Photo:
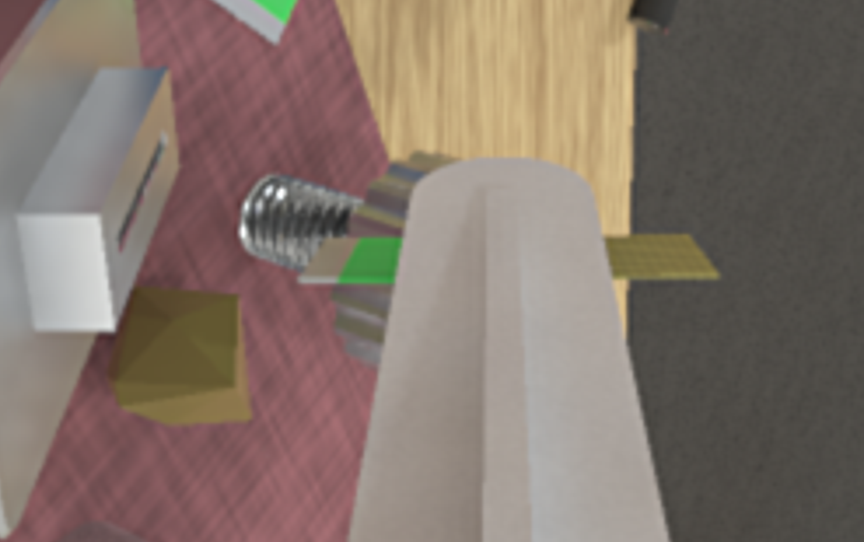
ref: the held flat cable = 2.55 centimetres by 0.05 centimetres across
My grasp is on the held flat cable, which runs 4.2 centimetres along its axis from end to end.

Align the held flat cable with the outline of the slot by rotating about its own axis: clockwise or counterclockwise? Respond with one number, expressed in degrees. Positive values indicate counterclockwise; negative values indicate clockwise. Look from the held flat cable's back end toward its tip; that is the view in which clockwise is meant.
20.1

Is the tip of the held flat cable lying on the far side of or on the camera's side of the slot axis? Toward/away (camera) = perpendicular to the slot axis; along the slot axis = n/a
Camera's side

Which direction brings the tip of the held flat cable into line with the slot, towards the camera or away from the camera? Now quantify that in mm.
12 mm away

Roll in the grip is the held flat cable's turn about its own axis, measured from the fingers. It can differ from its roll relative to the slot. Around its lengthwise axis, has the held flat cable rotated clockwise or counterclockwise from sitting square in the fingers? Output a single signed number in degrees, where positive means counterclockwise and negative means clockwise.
-20.1
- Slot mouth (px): (143, 188)
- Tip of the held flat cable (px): (313, 259)
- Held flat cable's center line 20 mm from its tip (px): (498, 256)
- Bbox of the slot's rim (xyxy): [118, 131, 165, 251]
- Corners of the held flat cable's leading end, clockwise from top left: (325, 238), (325, 243), (299, 282), (298, 277)

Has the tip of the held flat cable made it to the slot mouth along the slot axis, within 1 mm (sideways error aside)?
No
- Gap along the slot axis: 21 mm
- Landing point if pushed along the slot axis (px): (119, 261)
